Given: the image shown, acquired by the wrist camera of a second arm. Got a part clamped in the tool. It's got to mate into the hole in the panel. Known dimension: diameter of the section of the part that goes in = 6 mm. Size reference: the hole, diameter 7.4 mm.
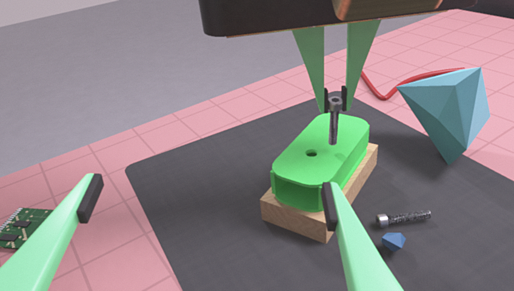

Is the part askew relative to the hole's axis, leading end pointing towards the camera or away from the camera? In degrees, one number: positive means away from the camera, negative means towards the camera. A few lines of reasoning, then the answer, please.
Leading end at (332, 142)
30 mm back along its center line: (334, 106)
If it were straight, that would be at (333, 103)
The difference has a component of 2.8 px towards the camera
At about 0.75 px/mm, that's 2.8 / 0.75 = 3.7 mm
Its rear end leans asin(3.7 / 30) = 7° that way, so its leading end points away from the camera
So: 7
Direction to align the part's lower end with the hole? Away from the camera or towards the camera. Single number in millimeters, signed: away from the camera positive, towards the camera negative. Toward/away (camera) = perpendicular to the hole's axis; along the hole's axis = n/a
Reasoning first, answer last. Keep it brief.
Leading end at (332, 142), hole at (311, 152)
Gap along the axis ≈ 6.1 mm
Pushed straight in, it lands at (332, 150)
Its miss has a component of 2.5 px away from the camera
Scale that way ≈ 0.83 px/mm
Offset = 2.5 / 0.83 = 3.0 mm
So: -3.0
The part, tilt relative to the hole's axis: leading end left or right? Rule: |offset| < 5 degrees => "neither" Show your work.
Leading end at (332, 142)
30 mm back along its center line: (334, 106)
If it were straight, that would be at (333, 103)
The difference has a component of 1.7 px right
At about 1.61 px/mm, that's 1.7 / 1.61 = 1.1 mm
Its rear end leans asin(1.1 / 30) = 2° that way, so its leading end points left
So: neither
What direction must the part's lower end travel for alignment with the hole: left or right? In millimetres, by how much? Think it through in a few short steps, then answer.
Leading end at (332, 142), hole at (311, 152)
Gap along the axis ≈ 6.1 mm
Pushed straight in, it lands at (332, 150)
Its miss has a component of 20.7 px right
Scale that way ≈ 1.48 px/mm
Offset = 20.7 / 1.48 = 14.0 mm
So: 14.0 mm left
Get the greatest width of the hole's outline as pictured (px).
11
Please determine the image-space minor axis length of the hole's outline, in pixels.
6
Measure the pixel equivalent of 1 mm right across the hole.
1.5
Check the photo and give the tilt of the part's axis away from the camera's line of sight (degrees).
50
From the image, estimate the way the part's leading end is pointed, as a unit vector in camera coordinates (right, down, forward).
[0.07, 0.76, 0.65]
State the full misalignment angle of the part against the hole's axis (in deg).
7
